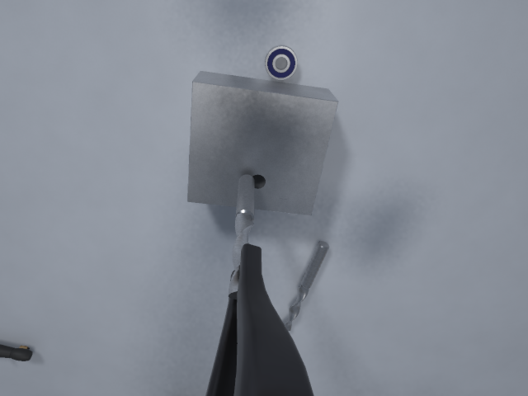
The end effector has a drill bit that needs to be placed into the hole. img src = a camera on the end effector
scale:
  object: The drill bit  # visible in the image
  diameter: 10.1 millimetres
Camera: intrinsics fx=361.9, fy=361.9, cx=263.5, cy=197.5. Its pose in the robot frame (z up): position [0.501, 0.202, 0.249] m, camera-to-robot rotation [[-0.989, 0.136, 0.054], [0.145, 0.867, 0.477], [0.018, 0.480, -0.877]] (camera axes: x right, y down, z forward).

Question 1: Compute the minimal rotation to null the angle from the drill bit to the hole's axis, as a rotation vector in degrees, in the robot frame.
[0, 0, 0]
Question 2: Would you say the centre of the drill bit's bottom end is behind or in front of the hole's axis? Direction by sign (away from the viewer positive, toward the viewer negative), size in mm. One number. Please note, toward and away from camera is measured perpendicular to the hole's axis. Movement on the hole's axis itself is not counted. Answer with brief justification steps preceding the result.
Leading end at (246, 180), hole at (257, 181)
Gap along the axis ≈ 3.8 mm
Pushed straight in, it lands at (247, 178)
Its miss has a component of 3.2 px toward the viewer
Scale that way ≈ 1.37 px/mm
Offset = 3.2 / 1.37 = 2.3 mm
Answer: -2.3
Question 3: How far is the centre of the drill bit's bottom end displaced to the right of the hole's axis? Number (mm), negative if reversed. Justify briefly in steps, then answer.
Leading end at (246, 180), hole at (257, 181)
Gap along the axis ≈ 3.8 mm
Pushed straight in, it lands at (247, 178)
Its miss has a component of 10.9 px to the left
Scale that way ≈ 1.53 px/mm
Offset = 10.9 / 1.53 = 7.1 mm
Answer: -7.1
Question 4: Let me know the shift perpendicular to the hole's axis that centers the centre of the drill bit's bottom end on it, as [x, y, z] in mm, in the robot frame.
[-6.6, 3.6, 0.0]
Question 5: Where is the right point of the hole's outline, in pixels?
(265, 181)
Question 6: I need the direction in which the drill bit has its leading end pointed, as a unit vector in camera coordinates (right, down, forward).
[-0.02, -0.48, 0.88]
